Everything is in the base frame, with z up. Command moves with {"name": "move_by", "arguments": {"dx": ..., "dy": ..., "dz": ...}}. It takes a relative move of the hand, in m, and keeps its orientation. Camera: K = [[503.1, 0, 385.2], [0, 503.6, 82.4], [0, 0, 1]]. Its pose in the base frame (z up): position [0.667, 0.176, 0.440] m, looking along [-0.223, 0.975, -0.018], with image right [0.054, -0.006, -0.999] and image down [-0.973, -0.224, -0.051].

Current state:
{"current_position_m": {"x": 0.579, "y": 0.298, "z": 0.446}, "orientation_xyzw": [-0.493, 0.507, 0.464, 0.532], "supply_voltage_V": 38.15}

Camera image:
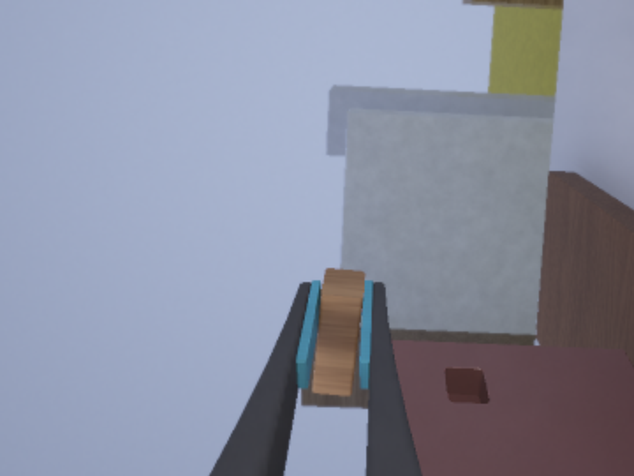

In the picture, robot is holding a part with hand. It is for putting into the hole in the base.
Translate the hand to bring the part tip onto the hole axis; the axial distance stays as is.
{"name": "move_by", "arguments": {"dx": 0.000, "dy": 0.002, "dz": -0.038}}
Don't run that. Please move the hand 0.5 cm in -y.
{"name": "move_by", "arguments": {"dx": 0.000, "dy": -0.005, "dz": 0.000}}
